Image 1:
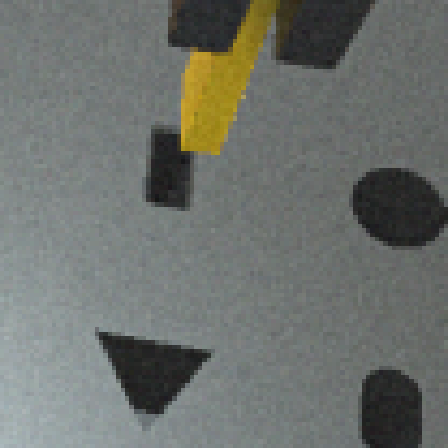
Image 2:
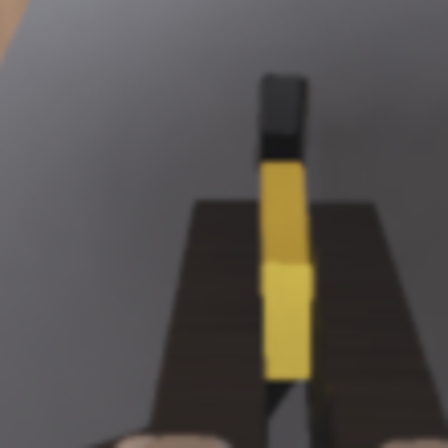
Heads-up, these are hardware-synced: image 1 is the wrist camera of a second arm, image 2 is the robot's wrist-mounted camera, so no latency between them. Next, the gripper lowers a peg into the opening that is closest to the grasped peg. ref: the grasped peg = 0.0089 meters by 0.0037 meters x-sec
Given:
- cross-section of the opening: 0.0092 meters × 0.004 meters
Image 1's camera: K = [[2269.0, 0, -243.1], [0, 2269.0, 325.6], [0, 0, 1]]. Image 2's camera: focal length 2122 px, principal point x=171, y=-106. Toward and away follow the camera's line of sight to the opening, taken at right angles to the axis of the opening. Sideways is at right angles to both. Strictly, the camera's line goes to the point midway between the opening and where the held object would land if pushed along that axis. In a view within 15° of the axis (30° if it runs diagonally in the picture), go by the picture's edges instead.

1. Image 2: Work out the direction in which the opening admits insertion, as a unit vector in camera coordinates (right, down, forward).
[0.03, -0.16, 0.99]

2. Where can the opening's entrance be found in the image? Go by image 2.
x=282, y=126

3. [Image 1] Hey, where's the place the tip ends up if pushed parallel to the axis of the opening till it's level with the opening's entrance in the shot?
x=166, y=198

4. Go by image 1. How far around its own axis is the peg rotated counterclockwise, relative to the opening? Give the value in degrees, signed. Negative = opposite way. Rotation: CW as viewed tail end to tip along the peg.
3

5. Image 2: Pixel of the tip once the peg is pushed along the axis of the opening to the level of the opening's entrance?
x=278, y=166

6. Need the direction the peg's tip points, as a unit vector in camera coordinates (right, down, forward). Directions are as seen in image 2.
[0.04, -0.11, 0.99]

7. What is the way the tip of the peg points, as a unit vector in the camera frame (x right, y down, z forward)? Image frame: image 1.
[-0.06, 0.53, 0.84]

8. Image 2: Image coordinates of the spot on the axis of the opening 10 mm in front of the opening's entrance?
x=284, y=154

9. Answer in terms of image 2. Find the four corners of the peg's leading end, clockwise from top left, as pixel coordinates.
x=261, y=162, x=302, y=163, x=300, y=260, x=259, y=259

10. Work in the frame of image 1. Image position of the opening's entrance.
x=170, y=166

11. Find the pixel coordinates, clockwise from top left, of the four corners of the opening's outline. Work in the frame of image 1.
x=155, y=126, x=193, y=133, x=186, y=207, x=147, y=200

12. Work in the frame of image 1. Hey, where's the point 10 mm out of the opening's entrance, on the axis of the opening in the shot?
x=193, y=109

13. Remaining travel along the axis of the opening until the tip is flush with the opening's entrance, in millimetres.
15 mm

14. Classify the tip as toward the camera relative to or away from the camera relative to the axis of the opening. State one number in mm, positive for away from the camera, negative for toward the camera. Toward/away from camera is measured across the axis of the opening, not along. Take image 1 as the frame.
-4

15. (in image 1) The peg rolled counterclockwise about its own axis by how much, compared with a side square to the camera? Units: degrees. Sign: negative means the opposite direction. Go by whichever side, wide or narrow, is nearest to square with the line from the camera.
15

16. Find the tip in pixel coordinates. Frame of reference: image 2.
x=281, y=211

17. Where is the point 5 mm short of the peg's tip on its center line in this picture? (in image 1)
x=213, y=82

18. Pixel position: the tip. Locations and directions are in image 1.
x=200, y=115

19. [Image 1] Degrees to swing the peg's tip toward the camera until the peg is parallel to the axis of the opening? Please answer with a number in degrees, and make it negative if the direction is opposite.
-2

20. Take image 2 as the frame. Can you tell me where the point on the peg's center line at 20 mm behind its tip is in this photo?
x=283, y=277
